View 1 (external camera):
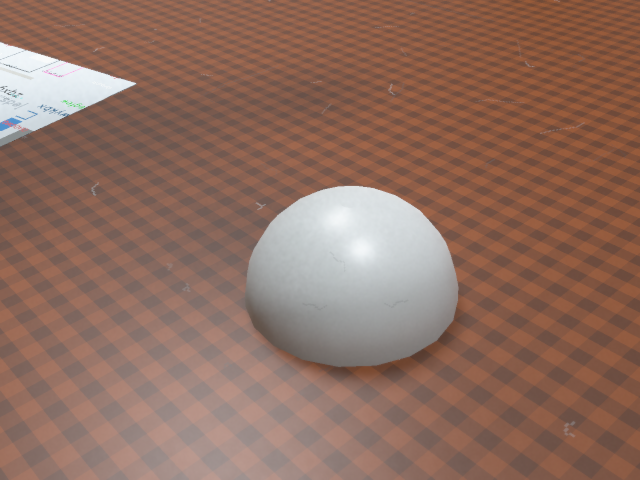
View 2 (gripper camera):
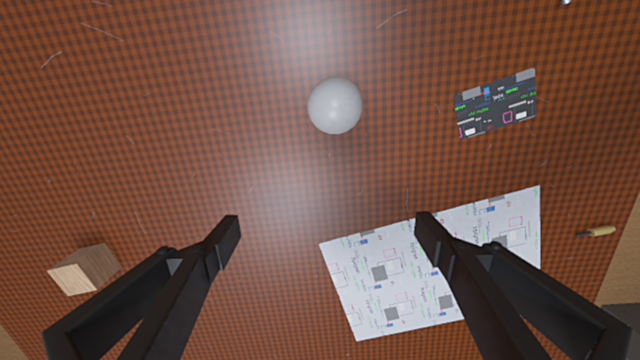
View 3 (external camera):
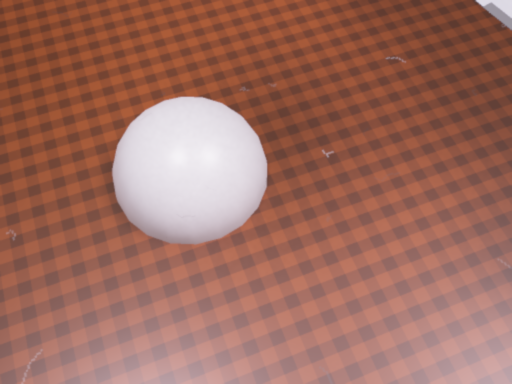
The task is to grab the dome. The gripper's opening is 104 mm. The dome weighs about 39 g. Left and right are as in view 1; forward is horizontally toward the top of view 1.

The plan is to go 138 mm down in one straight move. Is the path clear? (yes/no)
yes
